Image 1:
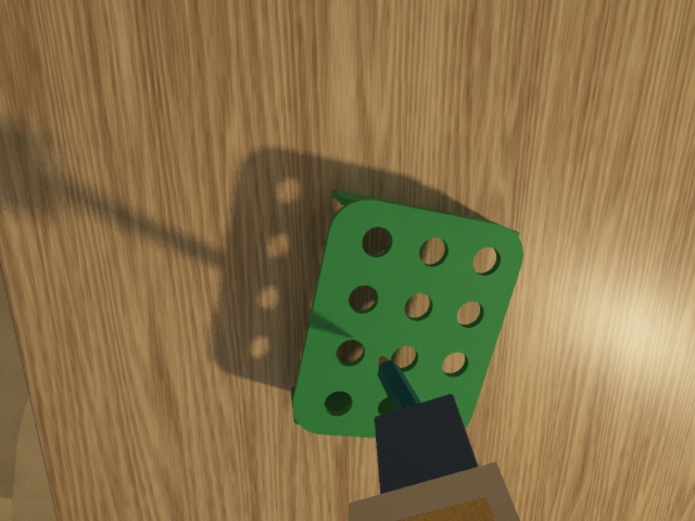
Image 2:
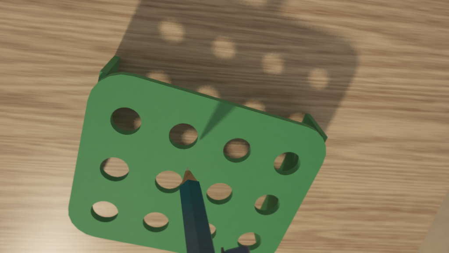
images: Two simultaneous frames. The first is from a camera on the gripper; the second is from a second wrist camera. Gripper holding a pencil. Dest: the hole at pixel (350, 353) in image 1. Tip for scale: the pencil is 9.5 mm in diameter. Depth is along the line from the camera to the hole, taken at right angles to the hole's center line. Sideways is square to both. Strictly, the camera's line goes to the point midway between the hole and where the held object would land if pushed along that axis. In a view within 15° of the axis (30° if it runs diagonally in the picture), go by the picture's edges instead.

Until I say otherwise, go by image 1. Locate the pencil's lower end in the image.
(380, 355)
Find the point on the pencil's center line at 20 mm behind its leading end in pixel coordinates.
(390, 374)
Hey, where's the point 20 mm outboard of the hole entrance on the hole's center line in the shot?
(360, 376)
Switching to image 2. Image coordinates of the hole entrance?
(183, 136)
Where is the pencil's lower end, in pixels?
(187, 168)
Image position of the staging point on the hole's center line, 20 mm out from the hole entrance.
(181, 159)
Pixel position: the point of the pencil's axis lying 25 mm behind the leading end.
(192, 201)
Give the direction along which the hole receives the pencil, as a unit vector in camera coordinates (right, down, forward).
[-0.07, -0.44, 0.90]
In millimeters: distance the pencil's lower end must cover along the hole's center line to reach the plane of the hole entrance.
9.0 mm
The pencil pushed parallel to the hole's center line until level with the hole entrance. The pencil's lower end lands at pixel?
(187, 157)
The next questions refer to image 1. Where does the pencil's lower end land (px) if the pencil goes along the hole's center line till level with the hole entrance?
(375, 345)
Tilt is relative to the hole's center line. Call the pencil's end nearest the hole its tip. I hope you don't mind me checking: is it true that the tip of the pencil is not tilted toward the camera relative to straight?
Yes
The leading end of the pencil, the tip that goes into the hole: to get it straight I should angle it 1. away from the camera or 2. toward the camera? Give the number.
2
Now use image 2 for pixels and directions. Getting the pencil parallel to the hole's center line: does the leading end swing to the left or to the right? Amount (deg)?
6° right
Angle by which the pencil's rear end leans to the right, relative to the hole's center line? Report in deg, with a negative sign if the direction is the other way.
6
